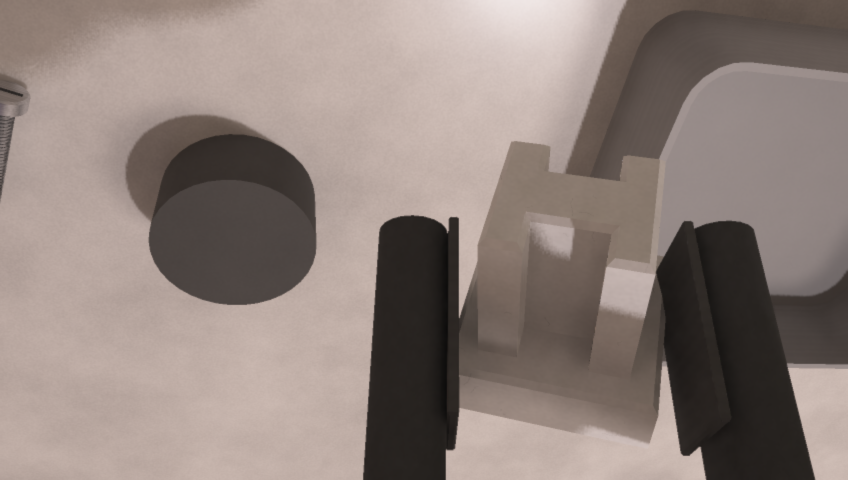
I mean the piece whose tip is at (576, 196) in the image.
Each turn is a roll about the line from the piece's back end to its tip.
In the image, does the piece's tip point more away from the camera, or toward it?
Toward

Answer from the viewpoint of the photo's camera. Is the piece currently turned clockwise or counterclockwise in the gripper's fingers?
Clockwise

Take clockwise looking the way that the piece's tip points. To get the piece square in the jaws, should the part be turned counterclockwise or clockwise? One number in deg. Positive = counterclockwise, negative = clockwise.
-15

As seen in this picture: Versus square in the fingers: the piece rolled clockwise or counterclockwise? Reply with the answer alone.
Clockwise
